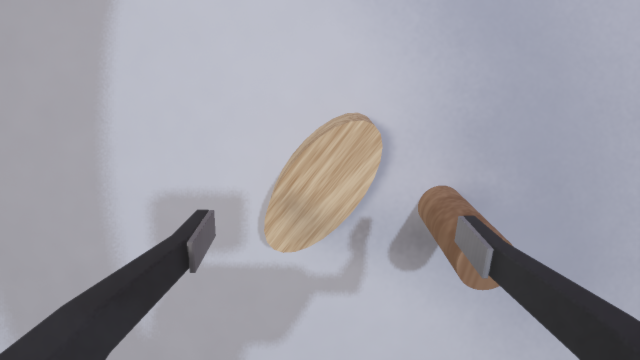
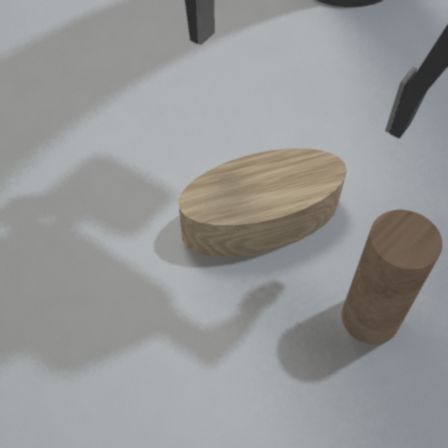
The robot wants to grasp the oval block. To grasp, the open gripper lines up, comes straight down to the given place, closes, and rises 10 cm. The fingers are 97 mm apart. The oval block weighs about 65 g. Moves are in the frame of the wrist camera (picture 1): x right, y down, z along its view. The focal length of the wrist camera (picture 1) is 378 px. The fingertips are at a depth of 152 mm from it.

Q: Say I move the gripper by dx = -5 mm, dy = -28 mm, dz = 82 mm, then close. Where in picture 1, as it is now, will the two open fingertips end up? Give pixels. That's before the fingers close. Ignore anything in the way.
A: (243, 163) and (400, 167)

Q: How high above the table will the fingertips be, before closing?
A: 14 mm

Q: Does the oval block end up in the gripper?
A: Yes

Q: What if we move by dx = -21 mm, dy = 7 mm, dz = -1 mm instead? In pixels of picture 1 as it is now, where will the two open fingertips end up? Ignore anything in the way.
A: (160, 241) and (403, 246)

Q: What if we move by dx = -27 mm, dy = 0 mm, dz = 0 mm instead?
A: (148, 222) and (389, 228)

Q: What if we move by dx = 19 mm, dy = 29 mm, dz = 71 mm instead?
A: (280, 258) and (444, 262)

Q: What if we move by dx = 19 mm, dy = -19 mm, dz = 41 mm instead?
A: (274, 176) and (463, 181)
